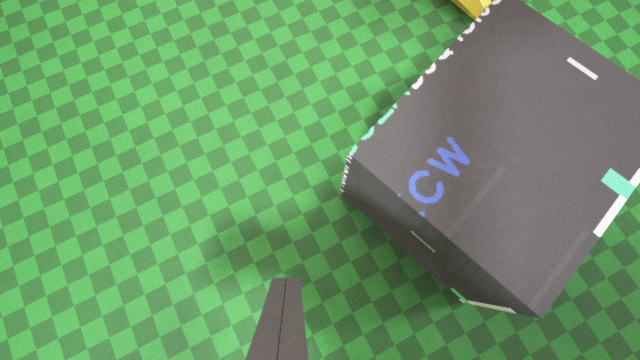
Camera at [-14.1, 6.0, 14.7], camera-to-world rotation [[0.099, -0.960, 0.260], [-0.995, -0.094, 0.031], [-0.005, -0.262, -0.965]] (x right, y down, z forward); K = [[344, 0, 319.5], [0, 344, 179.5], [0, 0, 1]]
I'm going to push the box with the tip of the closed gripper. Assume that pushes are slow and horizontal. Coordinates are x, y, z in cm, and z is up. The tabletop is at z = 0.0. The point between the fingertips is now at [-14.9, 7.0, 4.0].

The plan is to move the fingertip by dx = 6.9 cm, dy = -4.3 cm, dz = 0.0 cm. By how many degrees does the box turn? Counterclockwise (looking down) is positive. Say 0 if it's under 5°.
-33

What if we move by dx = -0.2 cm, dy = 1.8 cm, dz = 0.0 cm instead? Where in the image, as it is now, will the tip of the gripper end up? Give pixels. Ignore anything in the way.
[226, 297]
